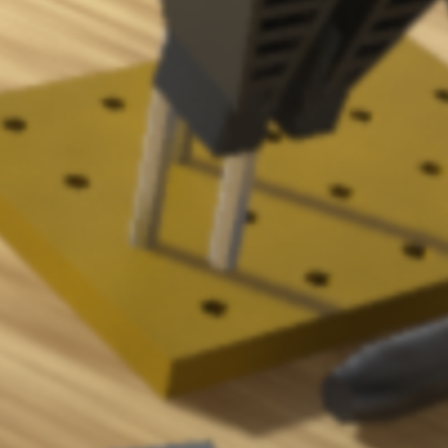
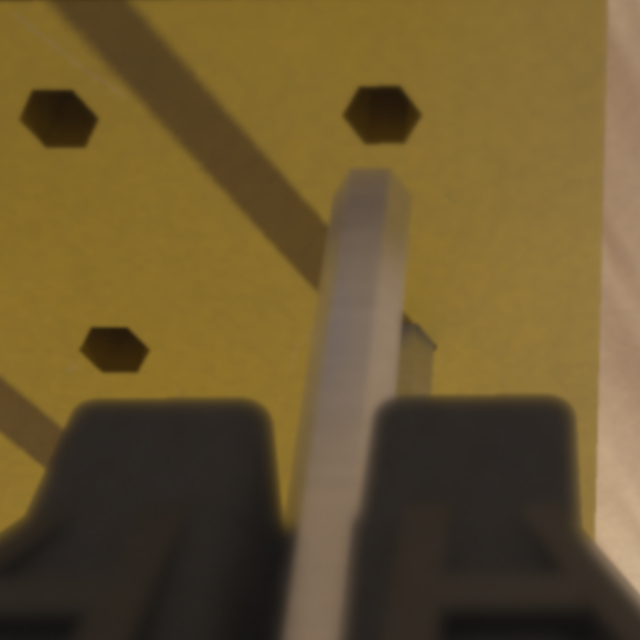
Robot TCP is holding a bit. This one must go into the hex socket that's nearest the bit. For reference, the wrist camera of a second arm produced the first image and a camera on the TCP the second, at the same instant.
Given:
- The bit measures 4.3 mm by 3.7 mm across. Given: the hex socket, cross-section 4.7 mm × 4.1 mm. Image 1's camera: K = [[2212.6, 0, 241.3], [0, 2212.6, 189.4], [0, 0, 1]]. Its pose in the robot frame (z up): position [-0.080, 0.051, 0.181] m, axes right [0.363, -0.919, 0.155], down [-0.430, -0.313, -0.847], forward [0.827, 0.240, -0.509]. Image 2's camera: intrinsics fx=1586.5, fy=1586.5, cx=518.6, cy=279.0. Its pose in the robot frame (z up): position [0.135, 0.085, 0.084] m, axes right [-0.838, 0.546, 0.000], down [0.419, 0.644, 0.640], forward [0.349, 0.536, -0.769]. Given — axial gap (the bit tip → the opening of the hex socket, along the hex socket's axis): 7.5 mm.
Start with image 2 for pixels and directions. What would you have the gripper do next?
It's lined up and straight, so guide it straight in.
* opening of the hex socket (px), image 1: (214, 308)
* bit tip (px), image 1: (222, 263)
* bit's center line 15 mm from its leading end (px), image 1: (239, 172)
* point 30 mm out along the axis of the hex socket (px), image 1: (248, 125)
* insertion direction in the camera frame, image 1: [-0.16, 0.85, 0.51]
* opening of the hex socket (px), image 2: (382, 115)
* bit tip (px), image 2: (372, 193)
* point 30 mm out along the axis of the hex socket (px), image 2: (336, 501)
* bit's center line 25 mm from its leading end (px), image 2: (330, 546)
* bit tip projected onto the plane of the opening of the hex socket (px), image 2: (382, 116)
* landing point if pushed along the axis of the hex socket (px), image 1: (214, 307)
